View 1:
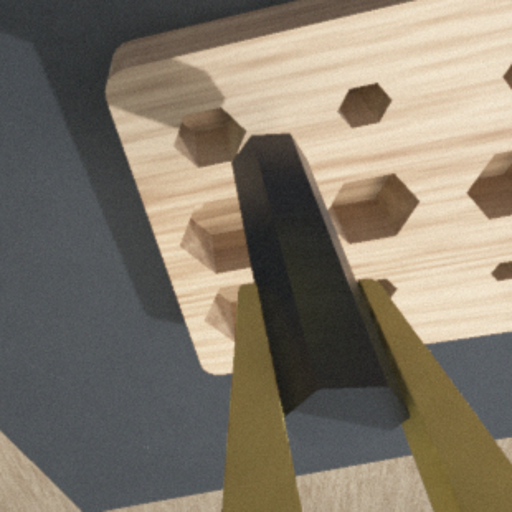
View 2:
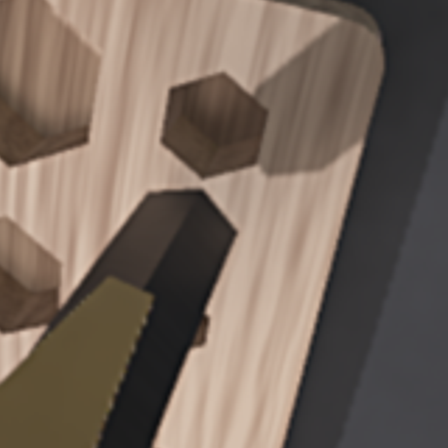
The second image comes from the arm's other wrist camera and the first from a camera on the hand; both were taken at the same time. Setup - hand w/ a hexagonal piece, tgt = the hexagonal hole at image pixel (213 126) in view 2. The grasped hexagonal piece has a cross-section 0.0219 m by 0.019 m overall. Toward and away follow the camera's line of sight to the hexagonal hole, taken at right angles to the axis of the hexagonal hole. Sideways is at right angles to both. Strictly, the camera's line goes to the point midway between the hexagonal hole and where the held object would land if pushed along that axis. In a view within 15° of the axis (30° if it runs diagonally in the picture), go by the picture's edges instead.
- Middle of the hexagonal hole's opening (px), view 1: [209, 138]
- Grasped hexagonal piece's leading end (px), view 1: [269, 160]
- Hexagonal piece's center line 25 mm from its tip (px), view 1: [287, 222]
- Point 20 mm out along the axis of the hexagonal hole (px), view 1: [214, 176]
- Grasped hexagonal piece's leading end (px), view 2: [183, 235]
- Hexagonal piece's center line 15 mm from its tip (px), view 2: [163, 271]
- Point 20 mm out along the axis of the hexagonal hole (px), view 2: [193, 159]
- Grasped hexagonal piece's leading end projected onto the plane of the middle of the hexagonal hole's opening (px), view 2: [201, 197]
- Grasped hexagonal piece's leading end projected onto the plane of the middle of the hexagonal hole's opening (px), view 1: [258, 127]

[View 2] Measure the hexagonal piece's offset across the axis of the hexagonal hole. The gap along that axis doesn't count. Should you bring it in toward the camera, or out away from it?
In toward the camera

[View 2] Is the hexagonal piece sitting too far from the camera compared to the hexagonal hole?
Yes

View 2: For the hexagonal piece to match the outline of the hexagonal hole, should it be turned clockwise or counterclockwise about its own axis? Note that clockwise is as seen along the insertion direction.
Counterclockwise
